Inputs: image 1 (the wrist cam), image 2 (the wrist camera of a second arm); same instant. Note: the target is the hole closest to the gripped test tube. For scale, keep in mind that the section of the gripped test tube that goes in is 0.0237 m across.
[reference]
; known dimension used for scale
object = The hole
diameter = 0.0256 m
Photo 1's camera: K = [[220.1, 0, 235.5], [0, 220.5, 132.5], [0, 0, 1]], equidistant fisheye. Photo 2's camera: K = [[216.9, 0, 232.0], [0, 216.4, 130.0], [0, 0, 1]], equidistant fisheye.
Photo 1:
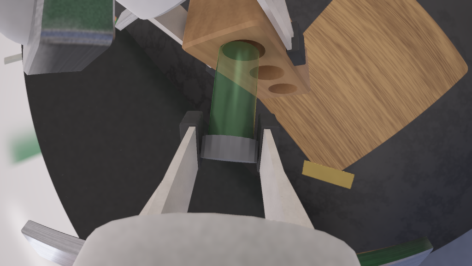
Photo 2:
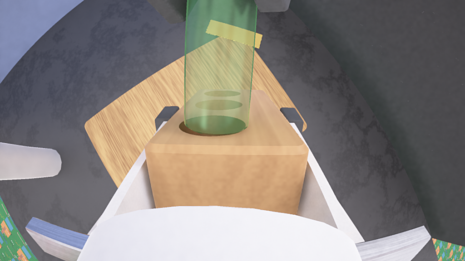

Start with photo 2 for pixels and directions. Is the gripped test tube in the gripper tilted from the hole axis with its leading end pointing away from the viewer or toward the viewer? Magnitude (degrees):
2.1° away
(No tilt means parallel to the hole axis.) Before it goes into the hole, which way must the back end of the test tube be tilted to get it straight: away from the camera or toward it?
The back end must be tilted 2.1° away from the camera.
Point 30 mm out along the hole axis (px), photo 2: [211, 44]
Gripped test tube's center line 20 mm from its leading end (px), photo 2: [218, 70]
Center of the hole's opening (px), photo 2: [212, 124]
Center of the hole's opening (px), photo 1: [243, 51]
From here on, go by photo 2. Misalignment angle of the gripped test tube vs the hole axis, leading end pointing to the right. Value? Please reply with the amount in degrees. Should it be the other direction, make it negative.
-2.6
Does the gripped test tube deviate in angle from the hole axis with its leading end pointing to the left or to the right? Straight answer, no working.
Left
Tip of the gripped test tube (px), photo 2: [216, 124]
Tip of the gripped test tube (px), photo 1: [239, 51]
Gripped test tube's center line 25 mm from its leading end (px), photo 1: [235, 90]
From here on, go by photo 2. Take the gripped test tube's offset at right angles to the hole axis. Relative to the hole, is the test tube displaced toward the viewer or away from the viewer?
Toward the viewer
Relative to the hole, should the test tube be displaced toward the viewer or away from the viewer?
Away from the viewer
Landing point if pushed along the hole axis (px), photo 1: [239, 49]
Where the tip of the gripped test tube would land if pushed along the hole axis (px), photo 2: [216, 126]
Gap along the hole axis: 1 mm
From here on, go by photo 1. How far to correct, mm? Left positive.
-3 mm
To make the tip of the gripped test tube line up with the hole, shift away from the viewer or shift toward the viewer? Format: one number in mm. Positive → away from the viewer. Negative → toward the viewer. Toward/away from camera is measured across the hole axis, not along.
1
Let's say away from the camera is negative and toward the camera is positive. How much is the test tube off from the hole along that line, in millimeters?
+1 mm
